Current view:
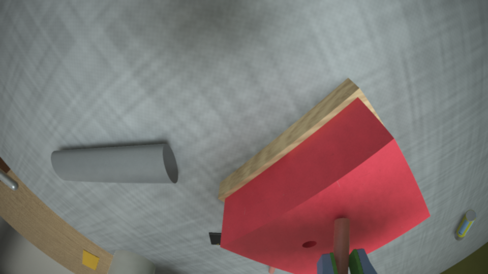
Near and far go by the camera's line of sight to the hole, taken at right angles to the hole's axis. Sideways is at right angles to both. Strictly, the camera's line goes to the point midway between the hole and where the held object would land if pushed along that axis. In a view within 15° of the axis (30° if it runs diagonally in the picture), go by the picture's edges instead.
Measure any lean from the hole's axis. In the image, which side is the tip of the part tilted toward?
Right
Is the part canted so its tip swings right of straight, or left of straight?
Right
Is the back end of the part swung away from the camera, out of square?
Yes
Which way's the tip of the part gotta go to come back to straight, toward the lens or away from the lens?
Away
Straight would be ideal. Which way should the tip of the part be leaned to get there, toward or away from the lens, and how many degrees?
Away from the lens, 10.7°
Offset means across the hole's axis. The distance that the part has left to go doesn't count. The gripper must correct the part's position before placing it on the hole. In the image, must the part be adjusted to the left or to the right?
To the left
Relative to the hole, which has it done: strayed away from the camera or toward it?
toward
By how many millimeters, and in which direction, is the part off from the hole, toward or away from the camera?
16.6 mm toward the camera
